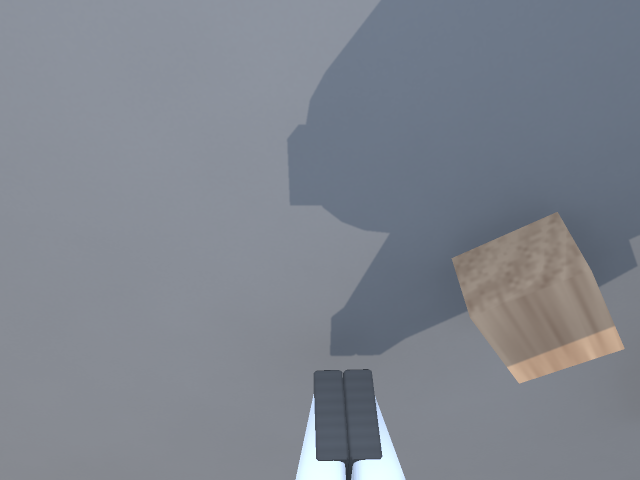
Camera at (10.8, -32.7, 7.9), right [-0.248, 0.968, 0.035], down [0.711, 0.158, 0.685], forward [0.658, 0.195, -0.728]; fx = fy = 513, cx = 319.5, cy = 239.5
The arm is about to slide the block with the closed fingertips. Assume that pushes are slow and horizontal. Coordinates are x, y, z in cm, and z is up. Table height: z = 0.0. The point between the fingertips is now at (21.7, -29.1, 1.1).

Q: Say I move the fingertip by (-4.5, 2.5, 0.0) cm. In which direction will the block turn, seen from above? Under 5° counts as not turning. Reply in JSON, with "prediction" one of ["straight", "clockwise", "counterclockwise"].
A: {"prediction": "clockwise"}

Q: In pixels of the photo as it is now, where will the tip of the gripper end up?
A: (524, 283)

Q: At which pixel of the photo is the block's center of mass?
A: (537, 303)
